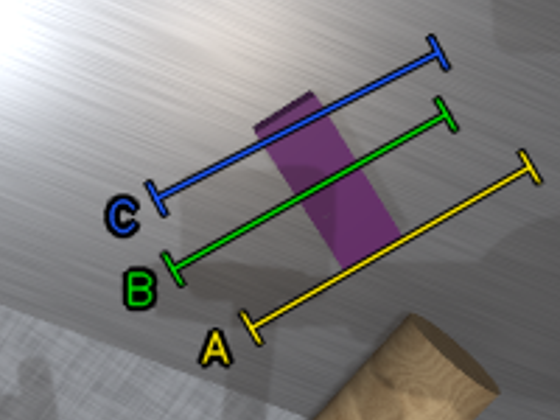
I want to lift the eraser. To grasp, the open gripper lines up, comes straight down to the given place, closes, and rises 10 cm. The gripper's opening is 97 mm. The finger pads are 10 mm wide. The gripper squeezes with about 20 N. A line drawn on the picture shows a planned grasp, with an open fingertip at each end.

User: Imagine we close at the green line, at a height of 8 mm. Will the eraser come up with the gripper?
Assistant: No.
